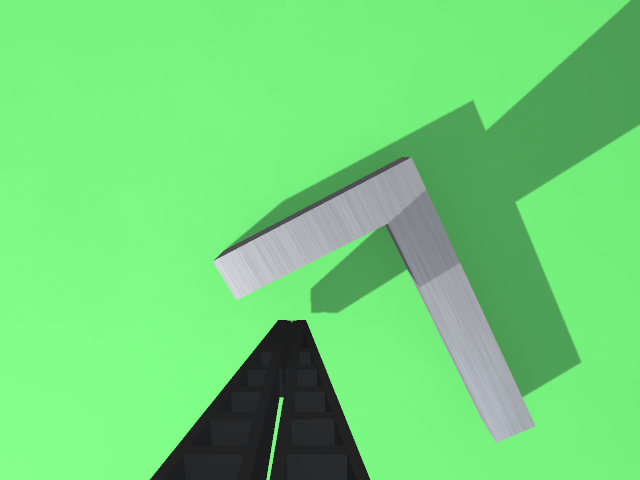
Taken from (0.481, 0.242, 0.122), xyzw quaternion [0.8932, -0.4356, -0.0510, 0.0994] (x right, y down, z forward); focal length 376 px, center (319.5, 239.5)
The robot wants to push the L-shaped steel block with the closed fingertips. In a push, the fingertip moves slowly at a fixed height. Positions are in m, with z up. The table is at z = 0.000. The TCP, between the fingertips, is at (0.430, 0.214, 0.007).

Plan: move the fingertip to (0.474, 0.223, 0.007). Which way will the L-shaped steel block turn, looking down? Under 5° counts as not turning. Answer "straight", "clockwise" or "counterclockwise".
clockwise

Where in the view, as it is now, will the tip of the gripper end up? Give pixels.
(357, 212)

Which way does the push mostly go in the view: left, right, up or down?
up

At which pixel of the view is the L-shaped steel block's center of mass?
(400, 282)

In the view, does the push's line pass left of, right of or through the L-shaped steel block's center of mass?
Left of it
